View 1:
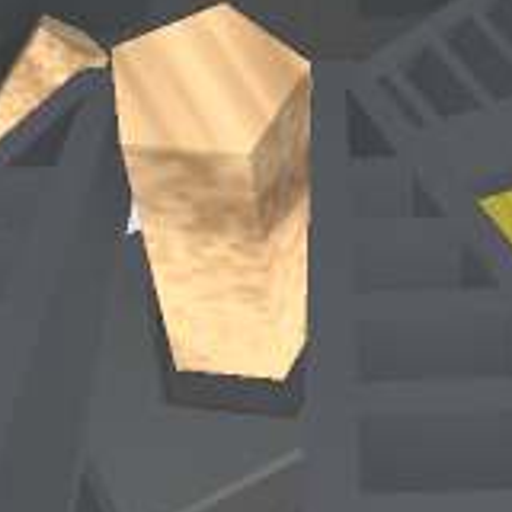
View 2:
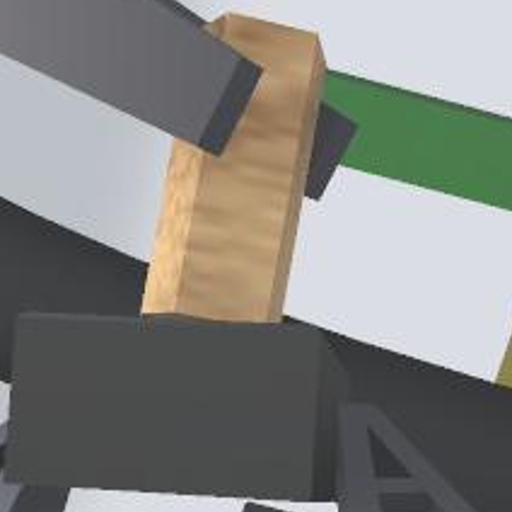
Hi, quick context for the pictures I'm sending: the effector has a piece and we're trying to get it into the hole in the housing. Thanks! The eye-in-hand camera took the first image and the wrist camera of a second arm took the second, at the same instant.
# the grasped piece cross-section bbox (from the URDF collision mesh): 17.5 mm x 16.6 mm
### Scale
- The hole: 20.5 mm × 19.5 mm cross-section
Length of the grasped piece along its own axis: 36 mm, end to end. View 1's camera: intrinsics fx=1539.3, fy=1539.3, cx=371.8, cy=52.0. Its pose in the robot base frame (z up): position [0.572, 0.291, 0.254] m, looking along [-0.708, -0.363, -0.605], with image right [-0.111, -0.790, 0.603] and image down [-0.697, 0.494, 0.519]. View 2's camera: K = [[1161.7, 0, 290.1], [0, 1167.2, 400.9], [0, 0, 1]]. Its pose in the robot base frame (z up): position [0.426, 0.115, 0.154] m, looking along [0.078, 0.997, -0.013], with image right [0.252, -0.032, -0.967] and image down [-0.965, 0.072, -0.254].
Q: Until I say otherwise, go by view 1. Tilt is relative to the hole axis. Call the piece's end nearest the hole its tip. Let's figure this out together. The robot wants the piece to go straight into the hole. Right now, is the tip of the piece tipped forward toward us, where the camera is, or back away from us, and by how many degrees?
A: Forward toward us, 7 degrees.
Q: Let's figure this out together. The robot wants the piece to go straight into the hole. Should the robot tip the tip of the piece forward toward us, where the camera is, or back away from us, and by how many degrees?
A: Back away from us, 7 degrees.
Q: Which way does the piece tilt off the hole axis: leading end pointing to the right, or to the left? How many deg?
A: right, 1°
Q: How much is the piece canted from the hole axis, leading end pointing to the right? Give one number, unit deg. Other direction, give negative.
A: 1
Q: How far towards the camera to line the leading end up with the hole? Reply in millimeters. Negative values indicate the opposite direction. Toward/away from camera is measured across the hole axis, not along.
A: 0.4
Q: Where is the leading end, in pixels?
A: (243, 310)
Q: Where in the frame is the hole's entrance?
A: (242, 326)
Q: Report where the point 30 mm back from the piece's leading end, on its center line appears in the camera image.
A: (210, 122)
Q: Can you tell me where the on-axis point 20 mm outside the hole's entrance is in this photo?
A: (229, 232)
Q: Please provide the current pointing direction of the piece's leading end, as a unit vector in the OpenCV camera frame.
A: [0.03, 0.67, 0.74]
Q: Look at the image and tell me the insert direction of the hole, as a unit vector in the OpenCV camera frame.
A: [-0.01, 0.58, 0.81]
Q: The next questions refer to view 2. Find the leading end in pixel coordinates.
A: (212, 325)
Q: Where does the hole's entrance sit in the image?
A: (209, 349)
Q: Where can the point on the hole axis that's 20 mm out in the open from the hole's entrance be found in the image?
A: (220, 189)
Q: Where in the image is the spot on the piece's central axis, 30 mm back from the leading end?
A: (255, 87)
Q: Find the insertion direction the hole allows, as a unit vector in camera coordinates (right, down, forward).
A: [-0.06, 1.00, -0.07]
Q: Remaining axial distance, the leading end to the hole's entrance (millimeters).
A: 2.9 mm
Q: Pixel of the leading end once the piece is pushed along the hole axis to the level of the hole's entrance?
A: (210, 349)
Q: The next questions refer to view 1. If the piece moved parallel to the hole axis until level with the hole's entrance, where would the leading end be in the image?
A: (245, 323)
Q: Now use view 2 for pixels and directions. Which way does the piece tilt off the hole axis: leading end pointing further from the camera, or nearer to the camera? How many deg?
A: further, 2°
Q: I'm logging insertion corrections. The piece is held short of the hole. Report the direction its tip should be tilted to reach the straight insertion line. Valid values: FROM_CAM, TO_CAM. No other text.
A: TO_CAM
